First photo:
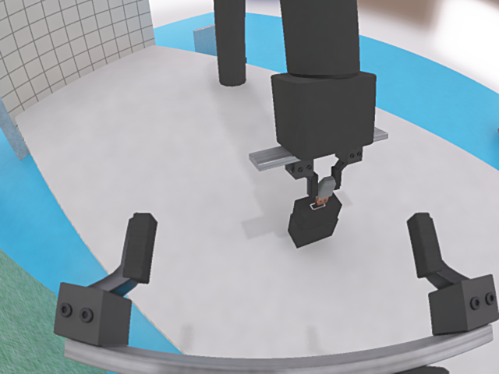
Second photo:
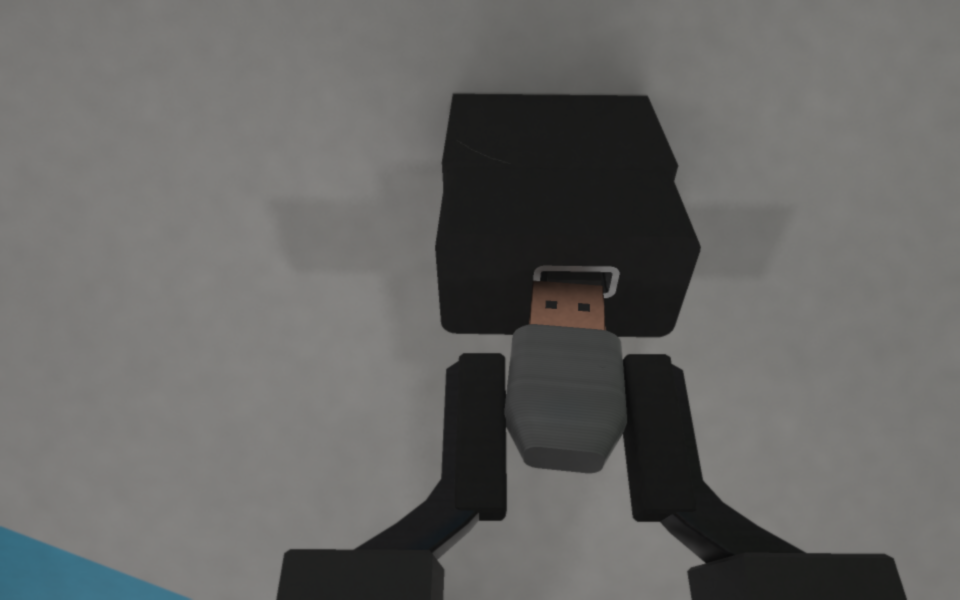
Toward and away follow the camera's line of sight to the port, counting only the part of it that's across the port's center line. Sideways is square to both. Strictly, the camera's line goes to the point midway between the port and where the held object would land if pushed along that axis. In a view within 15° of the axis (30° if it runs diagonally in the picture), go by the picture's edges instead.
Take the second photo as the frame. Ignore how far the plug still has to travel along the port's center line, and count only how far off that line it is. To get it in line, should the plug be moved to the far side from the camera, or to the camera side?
To the far side from the camera, 1.1 mm.
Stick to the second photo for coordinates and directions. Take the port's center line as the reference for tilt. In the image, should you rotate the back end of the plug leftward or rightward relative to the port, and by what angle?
Rightward, 5°
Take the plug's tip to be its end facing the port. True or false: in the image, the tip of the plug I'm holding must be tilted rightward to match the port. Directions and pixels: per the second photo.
False
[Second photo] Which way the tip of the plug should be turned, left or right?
It should be turned to the left.
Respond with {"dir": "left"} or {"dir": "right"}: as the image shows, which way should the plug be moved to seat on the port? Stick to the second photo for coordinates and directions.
{"dir": "right"}
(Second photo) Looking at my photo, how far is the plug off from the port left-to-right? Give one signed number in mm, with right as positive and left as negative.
-1.7 mm
